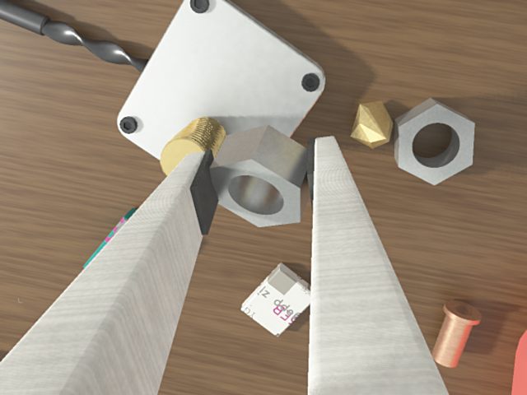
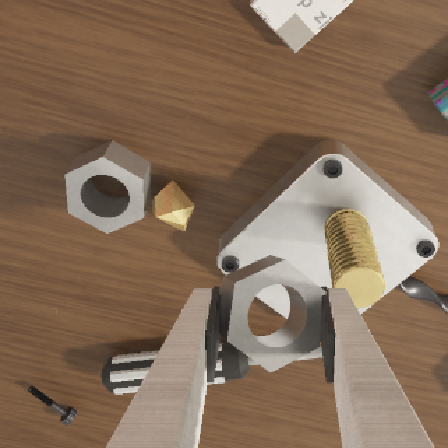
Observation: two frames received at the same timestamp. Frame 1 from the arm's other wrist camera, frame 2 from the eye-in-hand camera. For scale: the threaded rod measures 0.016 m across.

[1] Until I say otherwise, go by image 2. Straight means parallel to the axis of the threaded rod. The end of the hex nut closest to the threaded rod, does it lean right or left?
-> It leans left.
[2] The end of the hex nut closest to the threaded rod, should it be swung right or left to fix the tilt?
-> It should be swung right.
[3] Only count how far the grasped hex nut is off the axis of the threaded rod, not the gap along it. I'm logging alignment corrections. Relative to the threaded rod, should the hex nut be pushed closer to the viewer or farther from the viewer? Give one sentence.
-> It should be pushed farther from the viewer.
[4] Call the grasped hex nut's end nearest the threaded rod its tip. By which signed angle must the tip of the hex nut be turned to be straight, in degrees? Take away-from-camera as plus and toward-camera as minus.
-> -27°
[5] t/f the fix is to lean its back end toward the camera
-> false
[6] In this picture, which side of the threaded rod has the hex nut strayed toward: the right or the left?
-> It has strayed toward the left.
